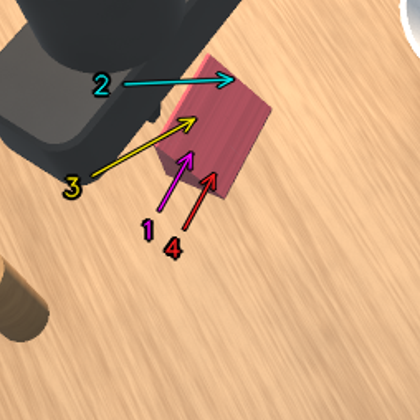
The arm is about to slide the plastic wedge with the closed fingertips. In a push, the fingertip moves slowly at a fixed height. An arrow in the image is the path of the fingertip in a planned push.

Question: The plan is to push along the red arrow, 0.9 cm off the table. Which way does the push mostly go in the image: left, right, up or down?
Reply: up

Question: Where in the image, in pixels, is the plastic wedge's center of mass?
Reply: [208, 127]

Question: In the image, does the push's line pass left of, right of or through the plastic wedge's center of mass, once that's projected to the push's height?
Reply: Right of it

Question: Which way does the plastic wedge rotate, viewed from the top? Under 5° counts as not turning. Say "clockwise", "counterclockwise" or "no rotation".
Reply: counterclockwise
